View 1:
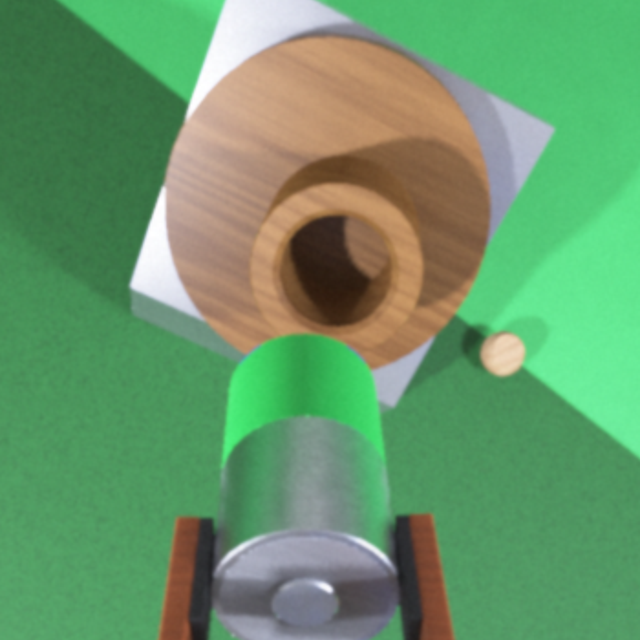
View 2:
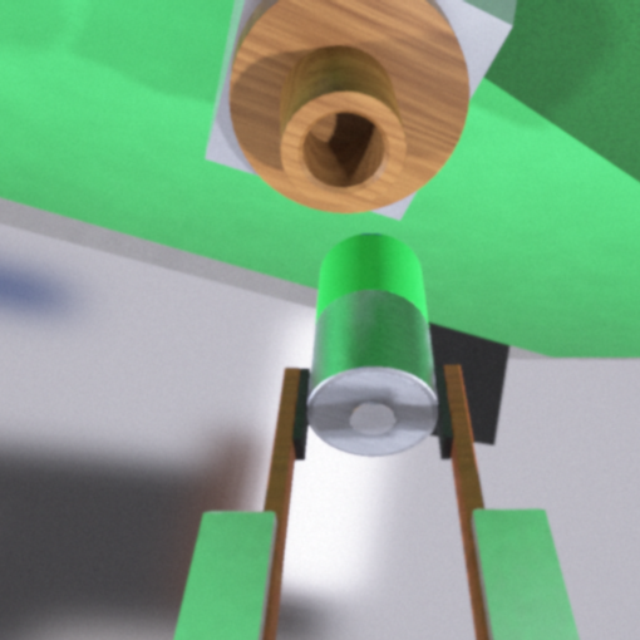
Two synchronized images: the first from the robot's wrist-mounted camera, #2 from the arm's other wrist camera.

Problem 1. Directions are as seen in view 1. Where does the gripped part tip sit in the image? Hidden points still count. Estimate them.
(302, 397)
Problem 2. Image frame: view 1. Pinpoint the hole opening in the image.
(335, 274)
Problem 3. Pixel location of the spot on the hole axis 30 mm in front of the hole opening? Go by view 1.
(329, 309)
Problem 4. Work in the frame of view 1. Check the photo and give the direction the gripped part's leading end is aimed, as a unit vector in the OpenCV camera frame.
[0.00, -0.69, 0.72]
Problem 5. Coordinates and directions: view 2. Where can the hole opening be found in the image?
(344, 154)
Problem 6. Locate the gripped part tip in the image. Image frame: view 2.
(370, 277)
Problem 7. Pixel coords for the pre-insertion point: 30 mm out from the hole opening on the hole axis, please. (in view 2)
(349, 199)
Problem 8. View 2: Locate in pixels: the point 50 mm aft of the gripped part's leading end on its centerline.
(372, 385)
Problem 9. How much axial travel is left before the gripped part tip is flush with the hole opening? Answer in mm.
77 mm
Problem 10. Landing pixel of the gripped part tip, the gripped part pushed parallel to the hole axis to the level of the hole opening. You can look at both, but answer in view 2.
(352, 146)
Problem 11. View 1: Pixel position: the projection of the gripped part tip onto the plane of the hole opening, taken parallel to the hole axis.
(324, 285)
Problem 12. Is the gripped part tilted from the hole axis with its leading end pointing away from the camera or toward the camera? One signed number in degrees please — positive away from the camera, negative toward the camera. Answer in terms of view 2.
9.7
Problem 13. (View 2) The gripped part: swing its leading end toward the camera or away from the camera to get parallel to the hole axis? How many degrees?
toward, 9.7°
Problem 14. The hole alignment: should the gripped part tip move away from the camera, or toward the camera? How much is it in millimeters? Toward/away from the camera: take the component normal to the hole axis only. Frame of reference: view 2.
away, 3 mm
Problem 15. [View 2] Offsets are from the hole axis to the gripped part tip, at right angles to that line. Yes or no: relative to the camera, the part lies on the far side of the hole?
No
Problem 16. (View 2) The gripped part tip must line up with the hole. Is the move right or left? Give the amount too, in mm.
left, 4 mm
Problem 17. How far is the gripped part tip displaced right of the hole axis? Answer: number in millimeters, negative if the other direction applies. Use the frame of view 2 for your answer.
4
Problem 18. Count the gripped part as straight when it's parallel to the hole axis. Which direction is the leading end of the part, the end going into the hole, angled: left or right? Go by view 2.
right
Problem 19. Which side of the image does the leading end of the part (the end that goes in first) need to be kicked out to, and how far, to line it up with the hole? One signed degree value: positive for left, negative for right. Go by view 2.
4.3°
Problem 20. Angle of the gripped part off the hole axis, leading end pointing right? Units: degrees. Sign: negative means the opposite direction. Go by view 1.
-6.6
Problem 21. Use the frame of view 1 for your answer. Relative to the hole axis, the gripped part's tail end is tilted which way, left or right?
right
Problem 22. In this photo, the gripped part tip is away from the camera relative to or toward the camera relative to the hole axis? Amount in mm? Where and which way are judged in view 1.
away, 4 mm
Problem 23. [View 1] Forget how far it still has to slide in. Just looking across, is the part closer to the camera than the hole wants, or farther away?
farther away
